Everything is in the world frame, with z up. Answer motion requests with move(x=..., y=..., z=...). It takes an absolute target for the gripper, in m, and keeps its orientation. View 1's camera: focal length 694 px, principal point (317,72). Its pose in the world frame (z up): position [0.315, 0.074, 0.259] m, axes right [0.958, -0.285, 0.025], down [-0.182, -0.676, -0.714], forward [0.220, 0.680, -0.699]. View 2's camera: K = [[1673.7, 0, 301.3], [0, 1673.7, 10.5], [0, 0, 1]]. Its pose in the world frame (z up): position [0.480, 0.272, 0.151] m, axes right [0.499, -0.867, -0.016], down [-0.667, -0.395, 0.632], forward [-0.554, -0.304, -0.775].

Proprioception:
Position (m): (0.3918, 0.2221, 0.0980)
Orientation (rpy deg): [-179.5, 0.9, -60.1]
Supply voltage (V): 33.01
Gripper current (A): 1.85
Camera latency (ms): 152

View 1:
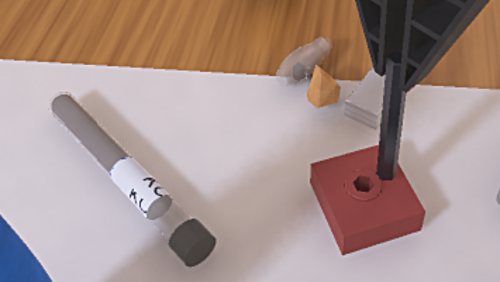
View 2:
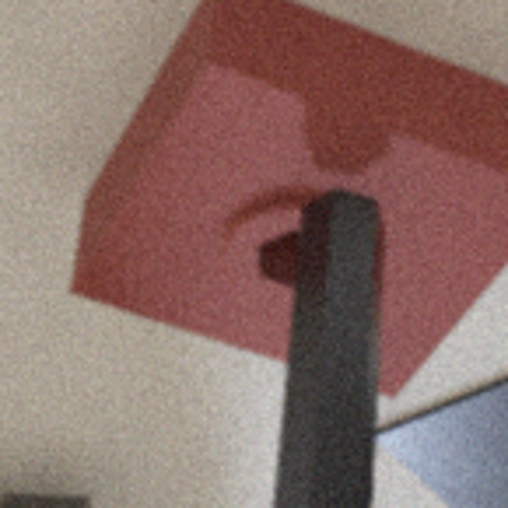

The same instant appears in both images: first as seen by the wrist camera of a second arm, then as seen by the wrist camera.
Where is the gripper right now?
(0.3918, 0.2221, 0.0980)

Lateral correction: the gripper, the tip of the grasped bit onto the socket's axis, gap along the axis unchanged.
move(x=0.3827, y=0.2217, z=0.0980)
